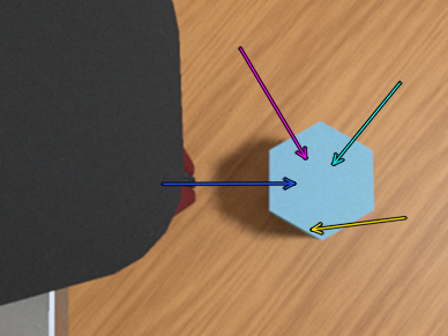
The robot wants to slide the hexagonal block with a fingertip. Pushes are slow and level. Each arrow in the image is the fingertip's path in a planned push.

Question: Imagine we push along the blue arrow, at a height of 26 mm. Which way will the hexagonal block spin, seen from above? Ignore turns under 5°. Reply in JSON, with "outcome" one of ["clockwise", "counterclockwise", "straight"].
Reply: {"outcome": "straight"}

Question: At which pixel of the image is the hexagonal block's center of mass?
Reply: (316, 185)

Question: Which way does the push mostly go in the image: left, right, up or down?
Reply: right

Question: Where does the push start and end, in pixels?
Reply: From (162, 184) to (294, 183)
